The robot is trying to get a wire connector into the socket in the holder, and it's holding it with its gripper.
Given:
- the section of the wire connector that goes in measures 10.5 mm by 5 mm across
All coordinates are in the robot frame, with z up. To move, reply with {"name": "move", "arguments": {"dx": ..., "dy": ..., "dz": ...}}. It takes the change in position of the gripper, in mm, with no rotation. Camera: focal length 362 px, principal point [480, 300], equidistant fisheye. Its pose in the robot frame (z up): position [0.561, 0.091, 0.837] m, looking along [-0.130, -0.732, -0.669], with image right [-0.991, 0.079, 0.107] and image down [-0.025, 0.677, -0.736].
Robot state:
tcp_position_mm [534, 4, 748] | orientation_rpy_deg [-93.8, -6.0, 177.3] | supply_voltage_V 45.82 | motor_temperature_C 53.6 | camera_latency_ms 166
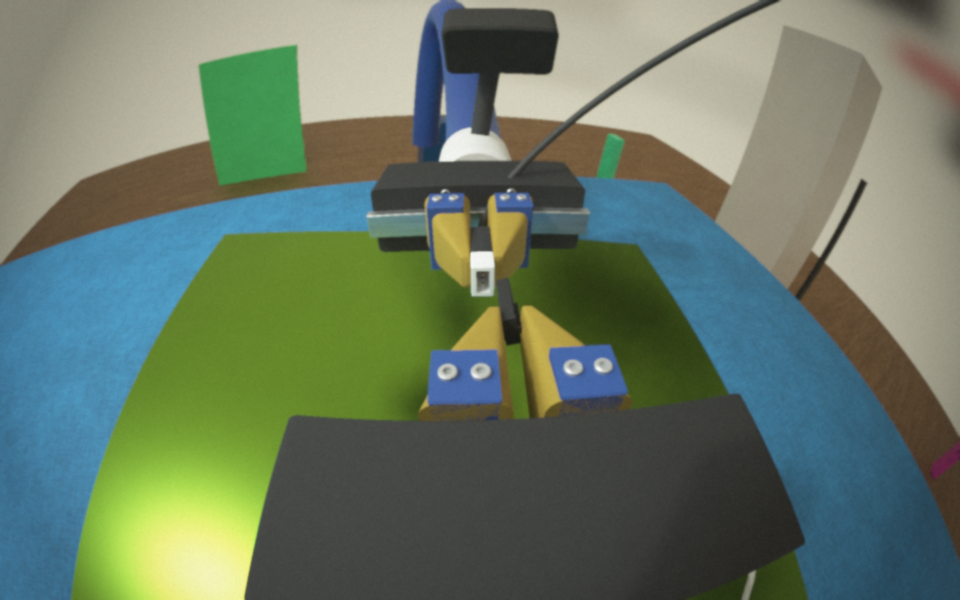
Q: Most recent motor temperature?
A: 53.6 C
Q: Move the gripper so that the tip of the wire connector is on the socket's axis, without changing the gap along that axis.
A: {"name": "move", "arguments": {"dx": 8, "dy": 0, "dz": 0}}
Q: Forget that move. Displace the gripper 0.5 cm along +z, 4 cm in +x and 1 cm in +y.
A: {"name": "move", "arguments": {"dx": 40, "dy": 10, "dz": 5}}
